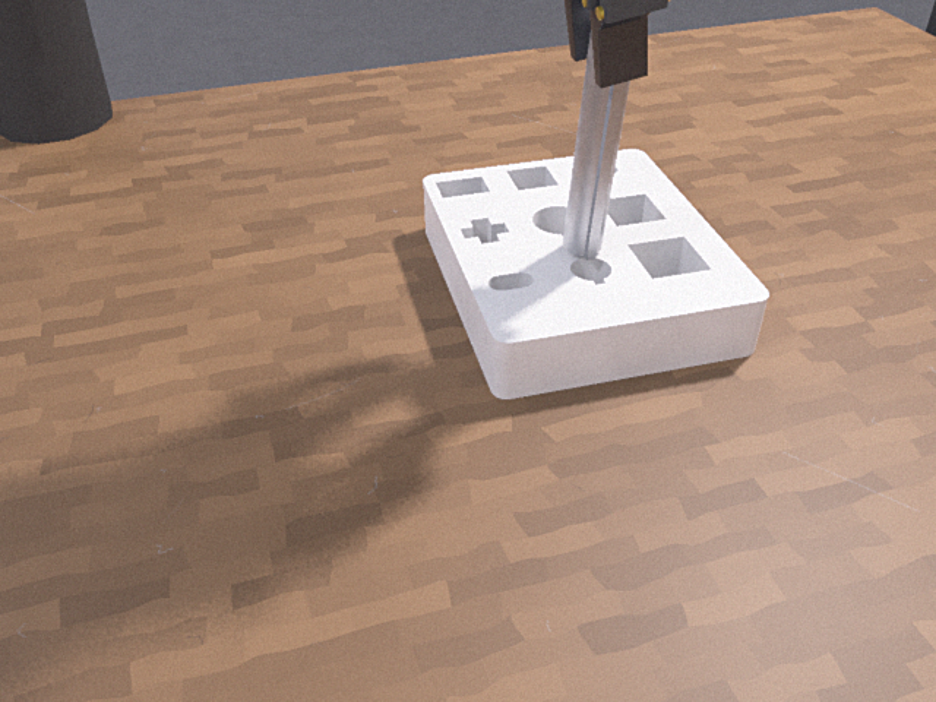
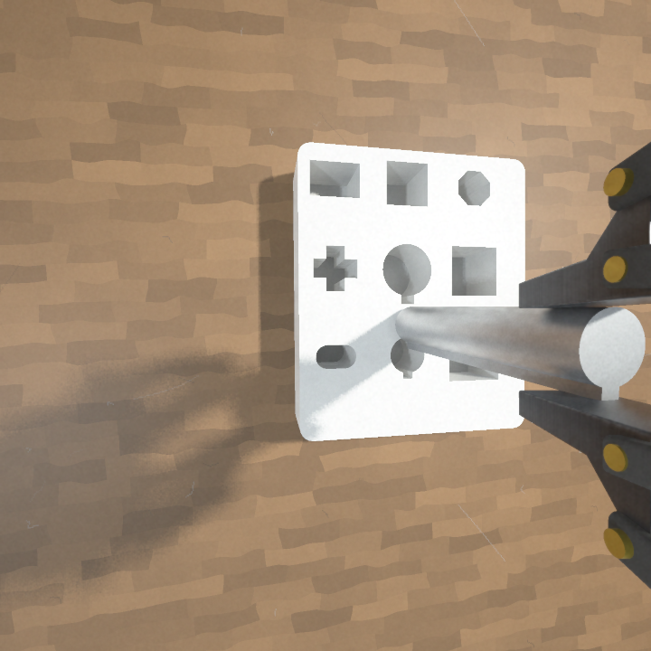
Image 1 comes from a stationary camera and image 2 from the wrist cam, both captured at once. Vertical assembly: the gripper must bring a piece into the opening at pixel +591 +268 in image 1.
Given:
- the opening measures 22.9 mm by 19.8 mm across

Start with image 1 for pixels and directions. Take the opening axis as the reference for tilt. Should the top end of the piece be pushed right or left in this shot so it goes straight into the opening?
Left.
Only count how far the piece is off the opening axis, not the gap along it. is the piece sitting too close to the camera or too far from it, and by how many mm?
too far from the camera, 16 mm
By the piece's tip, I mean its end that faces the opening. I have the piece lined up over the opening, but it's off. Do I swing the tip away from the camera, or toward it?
Toward the camera.
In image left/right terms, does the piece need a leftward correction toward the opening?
No
